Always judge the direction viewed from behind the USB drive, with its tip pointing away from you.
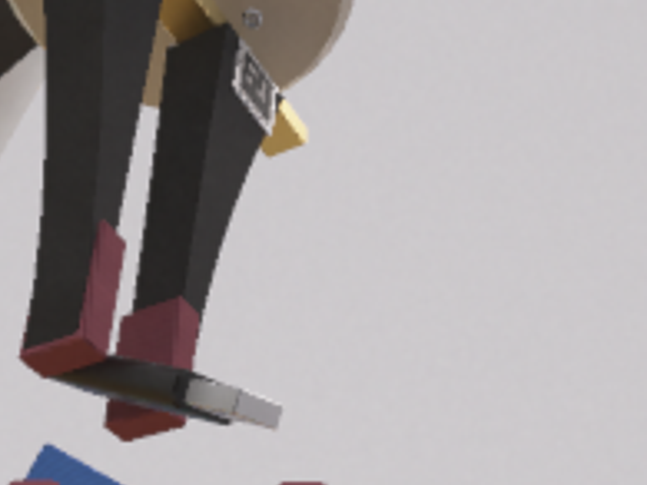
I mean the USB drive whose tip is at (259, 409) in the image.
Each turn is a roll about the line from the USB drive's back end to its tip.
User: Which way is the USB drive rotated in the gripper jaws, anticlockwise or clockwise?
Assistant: Clockwise
